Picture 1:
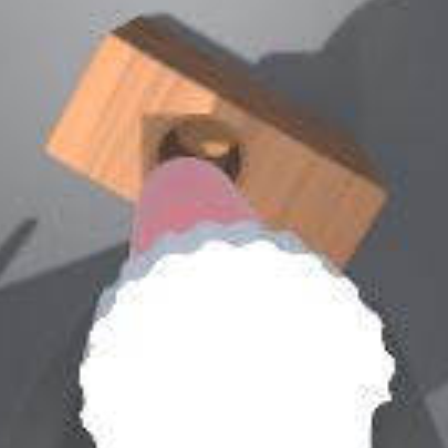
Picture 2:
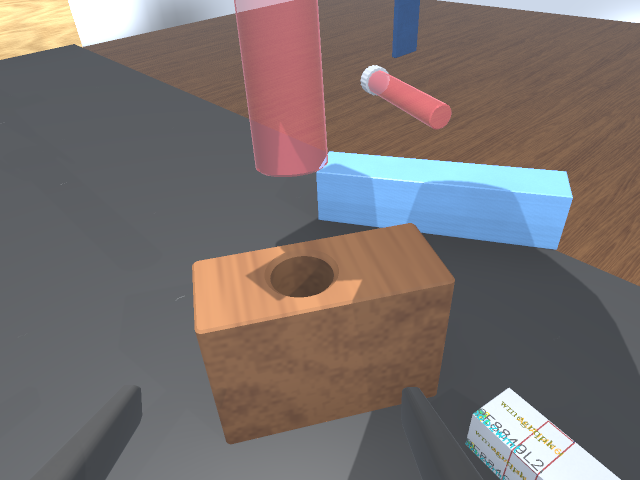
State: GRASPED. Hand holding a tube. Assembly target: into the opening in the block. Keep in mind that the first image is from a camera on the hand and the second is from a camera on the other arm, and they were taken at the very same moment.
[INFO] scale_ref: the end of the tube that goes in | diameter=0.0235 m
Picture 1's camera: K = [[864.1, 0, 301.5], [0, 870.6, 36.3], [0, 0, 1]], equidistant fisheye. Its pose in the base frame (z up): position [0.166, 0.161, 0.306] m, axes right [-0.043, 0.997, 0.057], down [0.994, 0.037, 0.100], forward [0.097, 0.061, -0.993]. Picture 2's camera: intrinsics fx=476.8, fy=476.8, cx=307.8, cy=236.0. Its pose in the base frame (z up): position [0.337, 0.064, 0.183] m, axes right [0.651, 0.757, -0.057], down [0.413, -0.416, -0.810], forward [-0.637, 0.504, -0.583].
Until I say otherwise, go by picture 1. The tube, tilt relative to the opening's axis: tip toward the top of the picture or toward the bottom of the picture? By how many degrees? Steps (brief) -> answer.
Tip at (187, 206)
50 mm back along its center line: (197, 245)
If it were straight, that would be at (168, 287)
The difference has a component of 39.9 px toward the top of the picture
At about 5.23 px/mm, that's 39.9 / 5.23 = 7.6 mm
Its rear end leans asin(7.6 / 50) = 9° that way, so its tip points toward the bottom of the picture
Final answer: Down, 9°

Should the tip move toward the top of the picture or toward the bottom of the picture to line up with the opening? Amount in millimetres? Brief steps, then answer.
Tip at (187, 206), opening at (198, 161)
Gap along the axis ≈ 44.3 mm
Pushed straight in, it lands at (198, 161)
Its miss has a component of 0.9 px toward the top of the picture
Scale that way ≈ 3.43 px/mm
Offset = 0.9 / 3.43 = 0.3 mm
Final answer: Down, 0.3 mm

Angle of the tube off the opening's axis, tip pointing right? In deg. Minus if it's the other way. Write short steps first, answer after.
Tip at (187, 206)
50 mm back along its center line: (197, 245)
If it were straight, that would be at (168, 287)
The difference has a component of 30.9 px right
At about 5.58 px/mm, that's 30.9 / 5.58 = 5.5 mm
Its rear end leans asin(5.5 / 50) = 6° that way, so its tip points left
Final answer: -6
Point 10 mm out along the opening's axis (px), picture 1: (196, 170)
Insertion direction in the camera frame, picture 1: [-0.06, -0.10, 0.99]
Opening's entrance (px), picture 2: (301, 271)
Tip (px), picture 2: (292, 166)
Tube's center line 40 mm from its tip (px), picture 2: (279, 33)
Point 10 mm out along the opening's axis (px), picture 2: (299, 250)
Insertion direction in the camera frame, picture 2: [0.06, 0.81, 0.58]
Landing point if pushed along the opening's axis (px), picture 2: (301, 271)

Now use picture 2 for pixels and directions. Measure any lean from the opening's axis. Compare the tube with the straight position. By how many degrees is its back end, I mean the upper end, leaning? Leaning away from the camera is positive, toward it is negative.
+11°

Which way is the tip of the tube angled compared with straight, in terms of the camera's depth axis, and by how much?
Toward the camera, 11°
